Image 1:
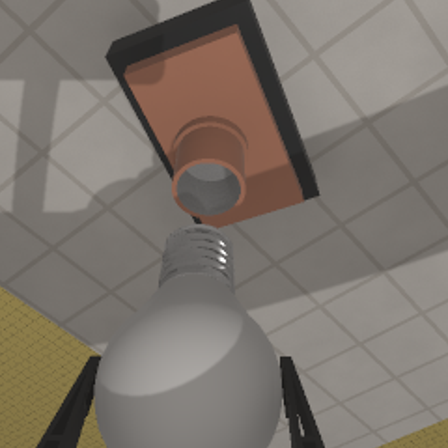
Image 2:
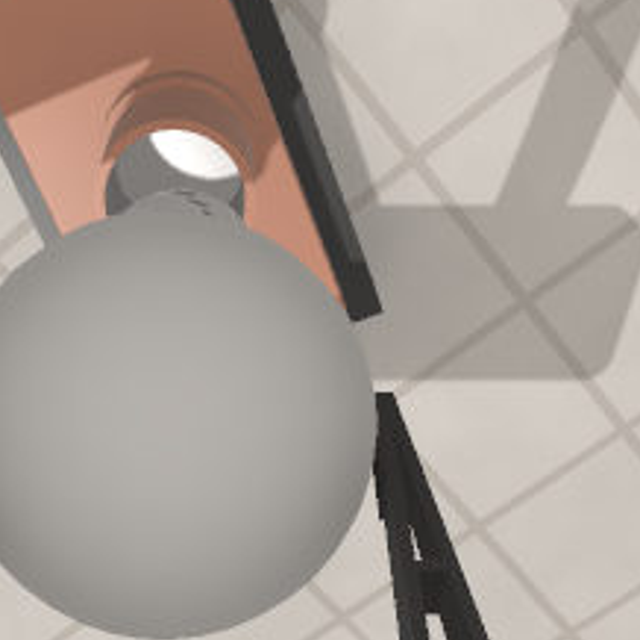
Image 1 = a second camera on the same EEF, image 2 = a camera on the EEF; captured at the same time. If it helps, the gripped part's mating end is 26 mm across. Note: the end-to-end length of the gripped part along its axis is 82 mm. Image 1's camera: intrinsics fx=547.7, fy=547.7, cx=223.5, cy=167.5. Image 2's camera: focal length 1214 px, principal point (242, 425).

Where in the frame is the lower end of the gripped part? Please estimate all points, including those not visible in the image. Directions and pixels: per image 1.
(199, 249)

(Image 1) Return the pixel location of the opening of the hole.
(208, 189)

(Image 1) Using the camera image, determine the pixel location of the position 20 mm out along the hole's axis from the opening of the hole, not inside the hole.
(206, 219)

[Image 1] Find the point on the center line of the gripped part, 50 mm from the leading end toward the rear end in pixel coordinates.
(190, 366)

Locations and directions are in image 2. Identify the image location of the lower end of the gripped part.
(180, 262)

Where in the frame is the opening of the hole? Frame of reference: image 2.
(175, 200)

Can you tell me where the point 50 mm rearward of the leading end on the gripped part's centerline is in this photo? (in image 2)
(167, 399)

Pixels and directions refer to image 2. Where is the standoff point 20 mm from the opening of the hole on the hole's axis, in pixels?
(170, 235)

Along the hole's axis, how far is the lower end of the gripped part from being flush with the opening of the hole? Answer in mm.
36.2 mm

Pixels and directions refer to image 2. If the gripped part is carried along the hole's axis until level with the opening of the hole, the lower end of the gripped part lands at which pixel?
(187, 196)

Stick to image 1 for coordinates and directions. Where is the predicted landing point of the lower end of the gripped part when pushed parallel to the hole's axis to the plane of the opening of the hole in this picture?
(203, 191)

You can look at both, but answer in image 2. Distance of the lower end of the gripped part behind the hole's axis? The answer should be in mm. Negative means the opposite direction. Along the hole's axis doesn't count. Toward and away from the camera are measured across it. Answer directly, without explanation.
-1.1

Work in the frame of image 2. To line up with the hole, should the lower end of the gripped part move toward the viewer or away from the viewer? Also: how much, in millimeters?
away, 1.1 mm
